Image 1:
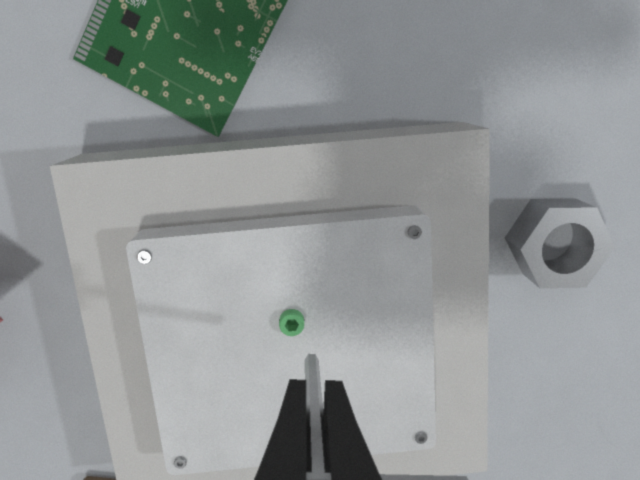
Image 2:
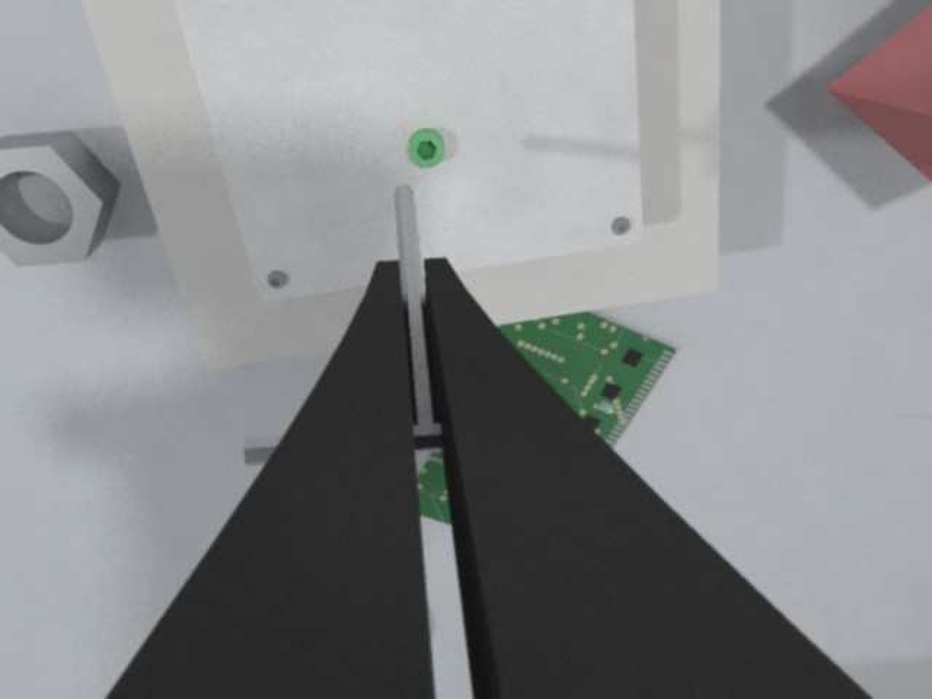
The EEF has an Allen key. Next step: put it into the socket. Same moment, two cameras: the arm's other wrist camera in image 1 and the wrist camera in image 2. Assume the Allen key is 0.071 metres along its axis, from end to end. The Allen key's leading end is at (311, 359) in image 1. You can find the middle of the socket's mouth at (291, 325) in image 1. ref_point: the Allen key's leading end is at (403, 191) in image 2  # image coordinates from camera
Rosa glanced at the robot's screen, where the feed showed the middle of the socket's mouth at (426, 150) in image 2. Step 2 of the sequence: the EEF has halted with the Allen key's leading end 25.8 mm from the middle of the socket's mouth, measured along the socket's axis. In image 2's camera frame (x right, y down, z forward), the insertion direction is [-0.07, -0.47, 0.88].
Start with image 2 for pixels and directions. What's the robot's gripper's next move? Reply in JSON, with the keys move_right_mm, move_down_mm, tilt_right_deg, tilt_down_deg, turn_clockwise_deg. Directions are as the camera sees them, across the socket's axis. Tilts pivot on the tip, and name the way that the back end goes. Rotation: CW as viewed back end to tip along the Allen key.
{"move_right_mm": 5.3, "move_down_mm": -1.5, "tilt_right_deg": -2, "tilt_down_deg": -11, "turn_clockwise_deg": -7}
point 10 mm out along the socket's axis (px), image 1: (292, 338)
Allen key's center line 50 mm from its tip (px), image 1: (315, 434)
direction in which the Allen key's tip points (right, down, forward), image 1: [-0.03, -0.08, 1.00]
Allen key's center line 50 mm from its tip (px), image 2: (418, 348)
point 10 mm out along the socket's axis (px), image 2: (427, 162)
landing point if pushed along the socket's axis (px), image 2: (403, 157)
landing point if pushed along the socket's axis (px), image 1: (308, 321)
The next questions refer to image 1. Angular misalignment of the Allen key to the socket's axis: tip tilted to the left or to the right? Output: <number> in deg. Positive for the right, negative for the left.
1
